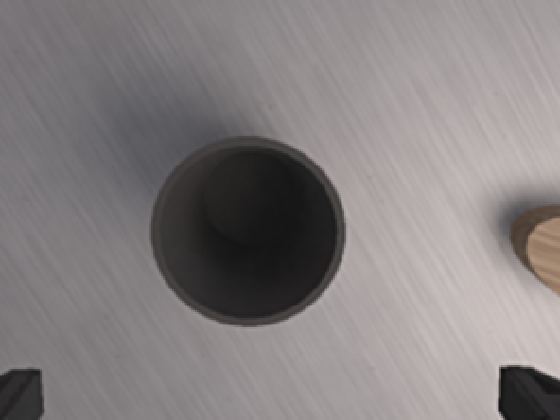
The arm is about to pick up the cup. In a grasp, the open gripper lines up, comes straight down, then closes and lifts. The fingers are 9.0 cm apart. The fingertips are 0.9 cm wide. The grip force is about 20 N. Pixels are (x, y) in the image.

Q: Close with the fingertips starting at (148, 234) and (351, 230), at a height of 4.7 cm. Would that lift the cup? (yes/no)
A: yes
